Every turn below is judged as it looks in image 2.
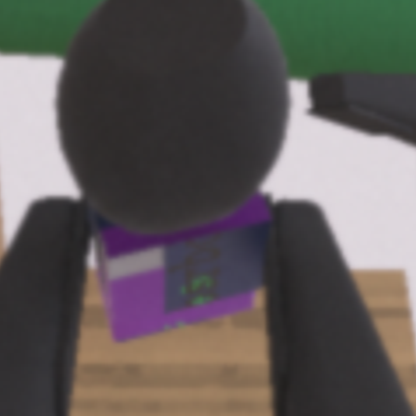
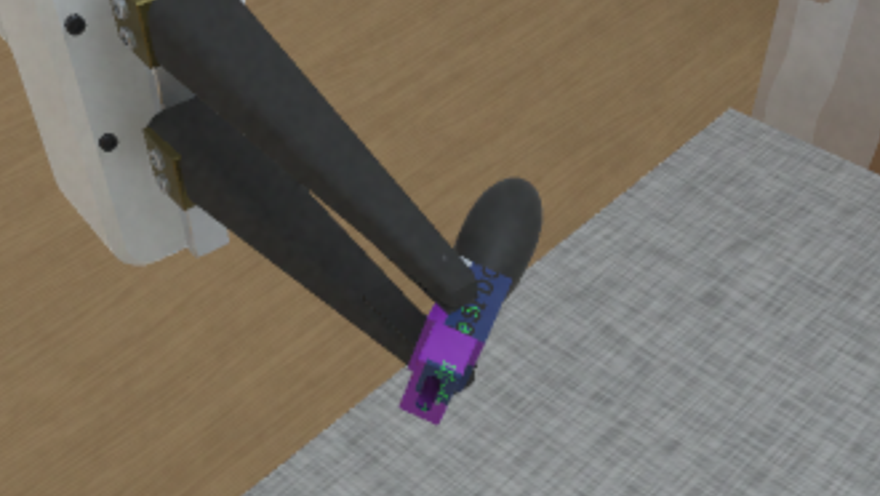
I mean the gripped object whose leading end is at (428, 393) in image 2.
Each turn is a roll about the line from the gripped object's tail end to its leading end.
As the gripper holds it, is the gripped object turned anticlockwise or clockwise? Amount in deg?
Clockwise, 16 degrees
